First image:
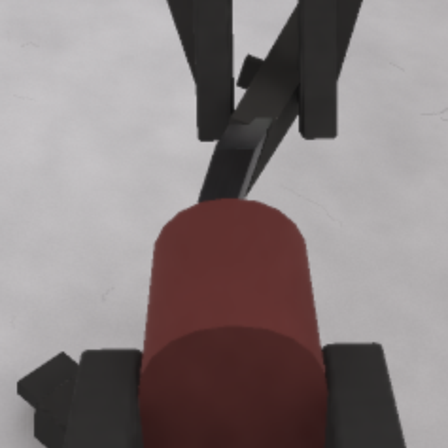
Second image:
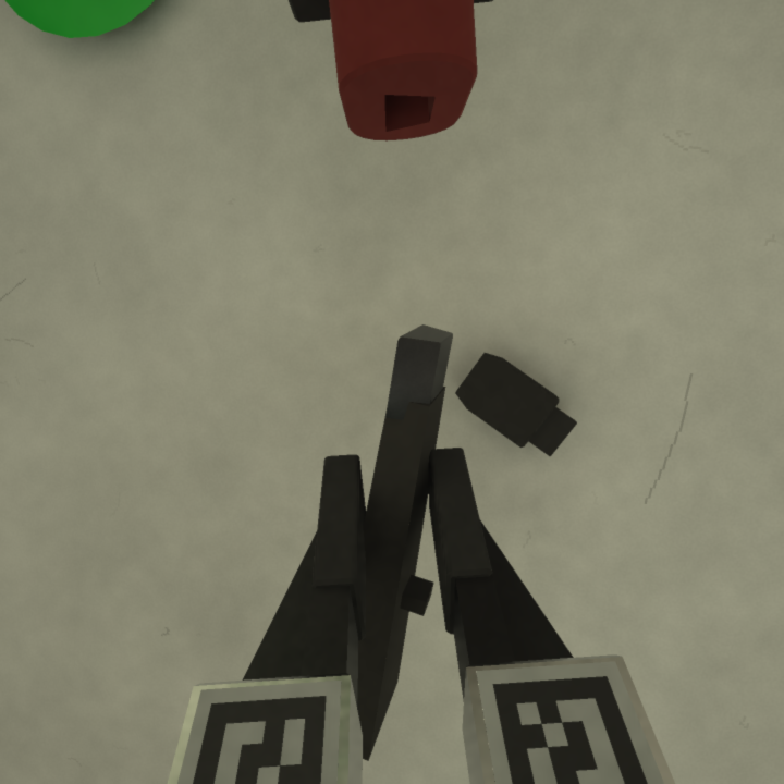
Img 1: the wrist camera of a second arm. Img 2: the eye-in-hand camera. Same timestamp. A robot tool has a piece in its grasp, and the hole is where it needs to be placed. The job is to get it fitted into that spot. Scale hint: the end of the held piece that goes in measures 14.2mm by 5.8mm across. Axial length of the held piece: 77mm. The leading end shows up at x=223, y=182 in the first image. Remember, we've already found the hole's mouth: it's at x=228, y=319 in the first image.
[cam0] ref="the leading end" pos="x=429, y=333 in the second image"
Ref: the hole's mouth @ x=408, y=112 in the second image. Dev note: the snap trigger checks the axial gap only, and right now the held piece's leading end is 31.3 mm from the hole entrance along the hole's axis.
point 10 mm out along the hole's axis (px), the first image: x=227, y=269
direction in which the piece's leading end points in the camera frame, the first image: [-0.22, 0.45, -0.87]
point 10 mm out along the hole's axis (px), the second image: x=415, y=187
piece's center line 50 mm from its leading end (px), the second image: x=381, y=598
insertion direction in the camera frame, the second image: [-0.10, -0.98, -0.20]
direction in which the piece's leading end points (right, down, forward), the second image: [0.15, -0.94, -0.31]
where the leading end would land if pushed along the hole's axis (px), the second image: x=411, y=112
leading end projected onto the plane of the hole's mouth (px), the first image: x=225, y=320

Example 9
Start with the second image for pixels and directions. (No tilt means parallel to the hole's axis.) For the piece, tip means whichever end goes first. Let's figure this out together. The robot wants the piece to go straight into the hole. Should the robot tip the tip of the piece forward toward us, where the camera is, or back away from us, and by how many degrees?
Back away from us, 6 degrees.

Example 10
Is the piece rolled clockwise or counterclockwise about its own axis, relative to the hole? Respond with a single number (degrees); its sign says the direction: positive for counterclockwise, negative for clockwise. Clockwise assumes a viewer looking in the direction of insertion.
17

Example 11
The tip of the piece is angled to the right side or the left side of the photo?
It is angled to the right side.

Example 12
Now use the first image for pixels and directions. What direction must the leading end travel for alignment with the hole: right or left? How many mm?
right, 0.3 mm
